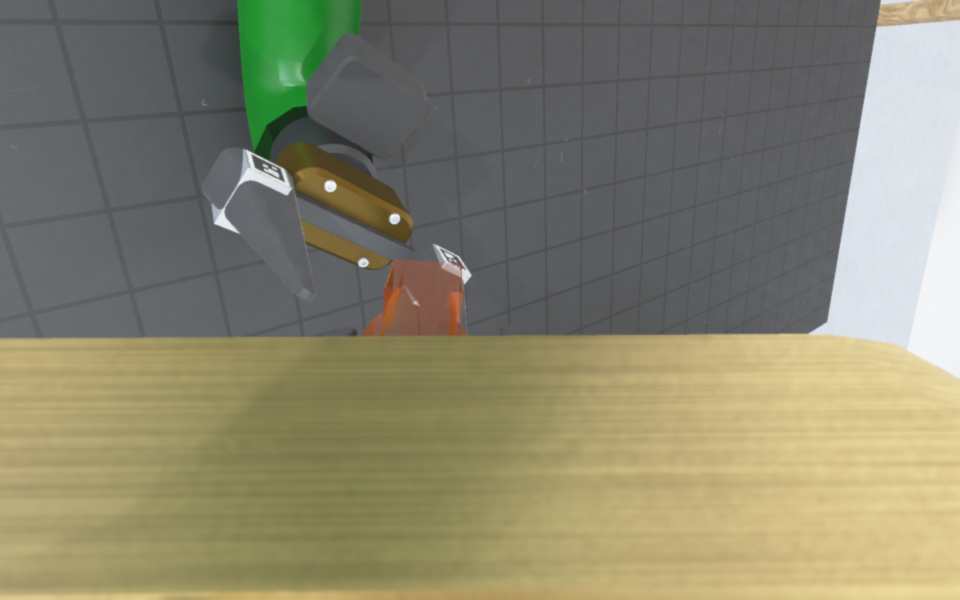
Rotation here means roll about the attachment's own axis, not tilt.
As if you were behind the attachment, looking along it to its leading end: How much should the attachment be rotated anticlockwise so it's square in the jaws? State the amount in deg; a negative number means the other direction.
+5

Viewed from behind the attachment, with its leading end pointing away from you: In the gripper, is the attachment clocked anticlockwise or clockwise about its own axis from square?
Clockwise

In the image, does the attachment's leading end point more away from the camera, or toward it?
Away

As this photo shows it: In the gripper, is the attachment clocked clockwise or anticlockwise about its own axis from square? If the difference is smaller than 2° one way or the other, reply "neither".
Clockwise
